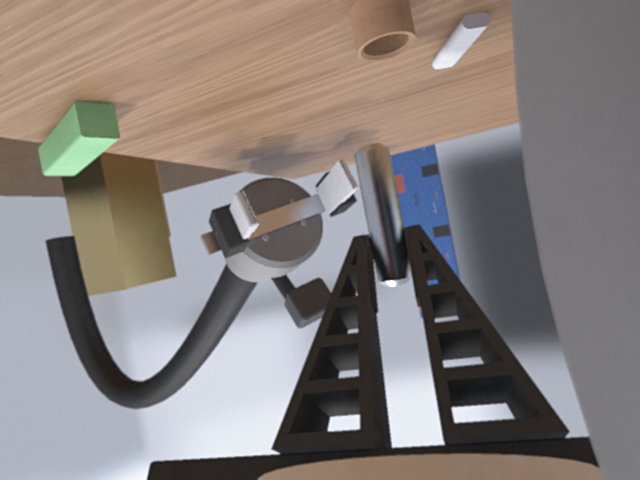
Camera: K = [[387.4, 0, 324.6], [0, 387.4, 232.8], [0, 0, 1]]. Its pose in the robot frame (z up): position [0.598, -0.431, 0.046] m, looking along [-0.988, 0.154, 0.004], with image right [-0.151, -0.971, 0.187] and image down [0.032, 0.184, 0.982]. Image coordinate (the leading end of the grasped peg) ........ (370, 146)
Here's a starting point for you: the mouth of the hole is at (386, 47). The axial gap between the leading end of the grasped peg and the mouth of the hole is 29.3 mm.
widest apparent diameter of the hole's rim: 47 px
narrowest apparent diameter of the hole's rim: 19 px
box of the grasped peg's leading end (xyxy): [358, 143, 382, 149]
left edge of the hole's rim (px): (364, 53)
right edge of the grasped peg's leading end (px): (382, 143)
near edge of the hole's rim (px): (385, 37)
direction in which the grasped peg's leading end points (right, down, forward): [-0.19, -0.98, -0.01]
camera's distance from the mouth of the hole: 14.1 cm
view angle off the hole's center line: 67.0°
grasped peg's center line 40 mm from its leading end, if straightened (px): (392, 261)
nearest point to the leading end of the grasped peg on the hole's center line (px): (403, 136)
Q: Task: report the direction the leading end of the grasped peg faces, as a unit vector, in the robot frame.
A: [0.00, 0.00, -1.00]
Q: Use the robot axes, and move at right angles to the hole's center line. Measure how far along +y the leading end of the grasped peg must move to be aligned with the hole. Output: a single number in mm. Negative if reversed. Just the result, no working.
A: -11
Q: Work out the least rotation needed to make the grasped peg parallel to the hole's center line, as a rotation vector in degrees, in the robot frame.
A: [0, 0, 0]
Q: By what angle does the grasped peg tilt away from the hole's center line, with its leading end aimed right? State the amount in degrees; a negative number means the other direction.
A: 0.1
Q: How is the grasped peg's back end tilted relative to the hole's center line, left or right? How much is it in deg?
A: left, 0.1°
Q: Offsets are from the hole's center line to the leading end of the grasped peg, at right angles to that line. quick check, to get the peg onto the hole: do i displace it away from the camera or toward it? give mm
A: toward the camera, 4 mm
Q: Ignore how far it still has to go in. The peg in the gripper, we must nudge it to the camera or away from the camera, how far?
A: To the camera, 4 mm.
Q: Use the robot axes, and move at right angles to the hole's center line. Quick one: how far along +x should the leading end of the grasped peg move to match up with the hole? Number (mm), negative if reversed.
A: 5
